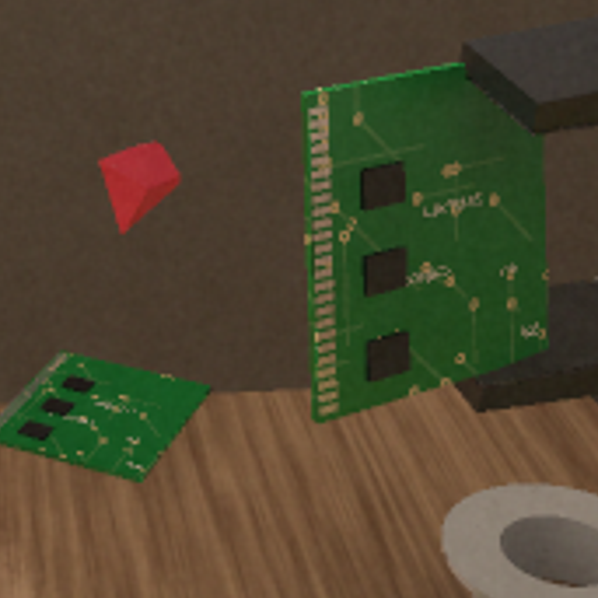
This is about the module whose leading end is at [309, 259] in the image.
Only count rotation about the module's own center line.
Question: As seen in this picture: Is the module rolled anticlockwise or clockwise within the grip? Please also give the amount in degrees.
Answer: anticlockwise, 17.5 degrees

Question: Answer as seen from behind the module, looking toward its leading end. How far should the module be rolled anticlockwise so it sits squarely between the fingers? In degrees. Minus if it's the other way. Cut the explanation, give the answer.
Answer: 17.5

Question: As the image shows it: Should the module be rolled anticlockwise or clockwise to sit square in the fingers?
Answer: clockwise
